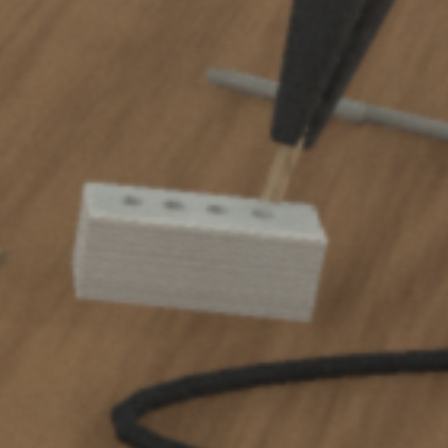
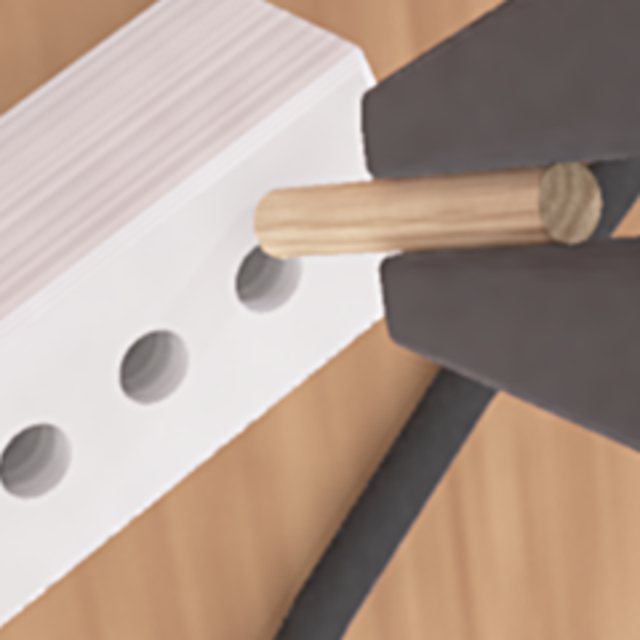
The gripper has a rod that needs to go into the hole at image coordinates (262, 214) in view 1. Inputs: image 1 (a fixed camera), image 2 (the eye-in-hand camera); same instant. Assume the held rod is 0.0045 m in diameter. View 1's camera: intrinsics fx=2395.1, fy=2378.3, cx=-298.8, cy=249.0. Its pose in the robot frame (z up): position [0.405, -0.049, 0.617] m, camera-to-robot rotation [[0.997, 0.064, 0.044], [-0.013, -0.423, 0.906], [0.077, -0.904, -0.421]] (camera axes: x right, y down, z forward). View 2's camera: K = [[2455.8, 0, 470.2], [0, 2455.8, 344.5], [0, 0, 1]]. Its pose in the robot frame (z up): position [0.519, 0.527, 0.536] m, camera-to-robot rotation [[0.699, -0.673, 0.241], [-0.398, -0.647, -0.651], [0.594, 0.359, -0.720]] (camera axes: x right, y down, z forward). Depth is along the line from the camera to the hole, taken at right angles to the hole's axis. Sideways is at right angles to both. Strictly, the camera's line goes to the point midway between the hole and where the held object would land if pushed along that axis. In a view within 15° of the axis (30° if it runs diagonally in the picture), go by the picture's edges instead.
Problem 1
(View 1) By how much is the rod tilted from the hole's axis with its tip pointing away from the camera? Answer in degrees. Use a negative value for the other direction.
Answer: -19

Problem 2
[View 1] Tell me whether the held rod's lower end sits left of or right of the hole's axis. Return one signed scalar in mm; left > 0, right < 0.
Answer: -1.1

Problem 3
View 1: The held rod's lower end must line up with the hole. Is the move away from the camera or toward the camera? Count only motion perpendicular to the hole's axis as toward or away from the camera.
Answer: toward

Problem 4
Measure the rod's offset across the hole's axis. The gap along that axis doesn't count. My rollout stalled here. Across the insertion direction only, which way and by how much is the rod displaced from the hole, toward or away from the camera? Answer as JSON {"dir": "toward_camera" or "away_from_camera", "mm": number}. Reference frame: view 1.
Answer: {"dir": "away_from_camera", "mm": 4.2}
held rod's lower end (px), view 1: [270, 201]
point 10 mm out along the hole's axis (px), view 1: [270, 173]
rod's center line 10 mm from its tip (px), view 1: [285, 159]
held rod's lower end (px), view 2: [282, 222]
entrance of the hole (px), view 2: [268, 276]
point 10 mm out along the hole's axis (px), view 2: [355, 331]
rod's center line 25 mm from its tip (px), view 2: [529, 205]
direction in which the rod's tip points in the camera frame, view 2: [-0.61, 0.00, 0.79]
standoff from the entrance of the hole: 1.6 mm
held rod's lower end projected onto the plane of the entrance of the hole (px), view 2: [269, 214]
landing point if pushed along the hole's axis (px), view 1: [269, 208]

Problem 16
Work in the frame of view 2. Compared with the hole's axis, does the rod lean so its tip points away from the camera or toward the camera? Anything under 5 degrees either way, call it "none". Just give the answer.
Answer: away

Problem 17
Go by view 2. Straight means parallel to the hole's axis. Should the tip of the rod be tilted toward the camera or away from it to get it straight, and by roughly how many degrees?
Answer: Toward the camera, 11°
